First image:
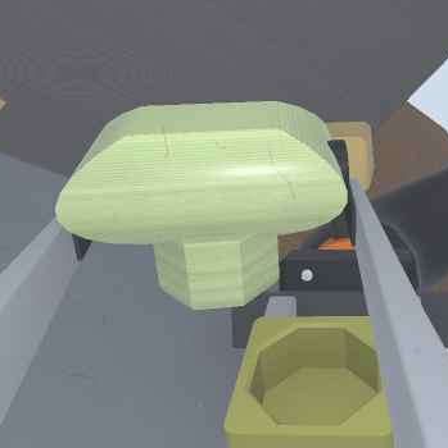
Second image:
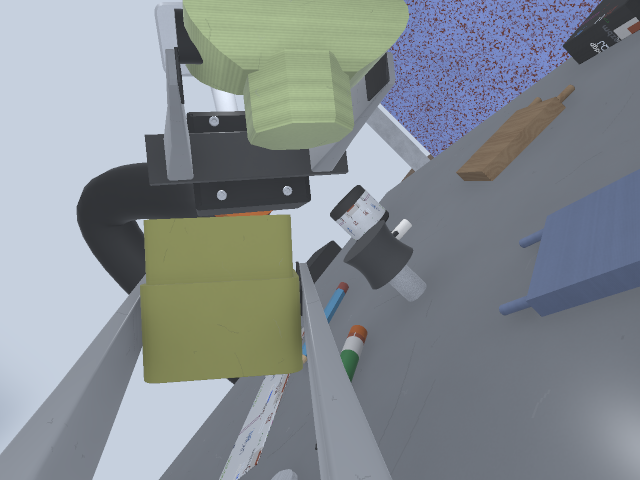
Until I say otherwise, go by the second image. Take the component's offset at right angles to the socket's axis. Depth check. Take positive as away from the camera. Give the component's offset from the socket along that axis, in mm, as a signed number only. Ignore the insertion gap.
-10.1
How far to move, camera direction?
10.1 mm away from the camera.
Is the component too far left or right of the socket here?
right
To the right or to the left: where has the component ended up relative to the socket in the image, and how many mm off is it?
To the right, 22.6 mm
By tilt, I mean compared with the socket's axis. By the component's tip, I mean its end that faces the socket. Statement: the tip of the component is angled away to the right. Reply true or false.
true
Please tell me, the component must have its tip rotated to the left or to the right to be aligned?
To the left.
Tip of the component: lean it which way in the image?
Left
